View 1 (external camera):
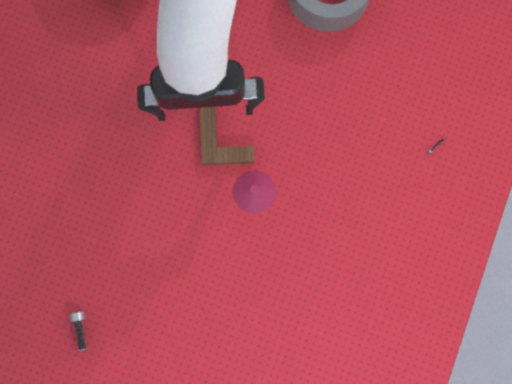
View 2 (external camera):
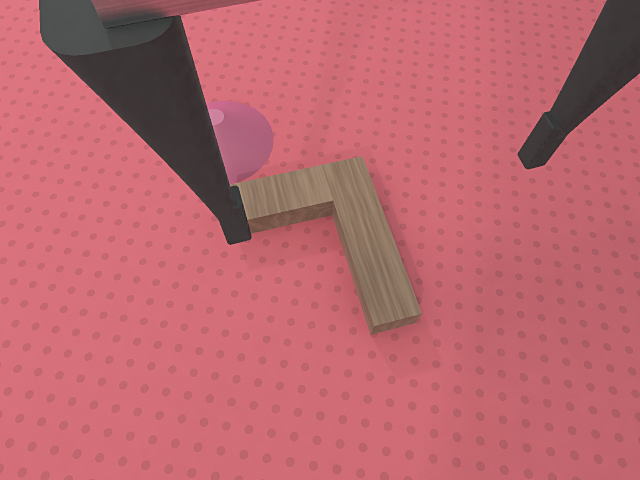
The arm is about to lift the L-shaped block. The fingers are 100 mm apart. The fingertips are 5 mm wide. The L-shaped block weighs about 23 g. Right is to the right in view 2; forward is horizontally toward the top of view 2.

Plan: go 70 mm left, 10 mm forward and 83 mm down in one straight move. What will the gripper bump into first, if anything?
The L-shaped block
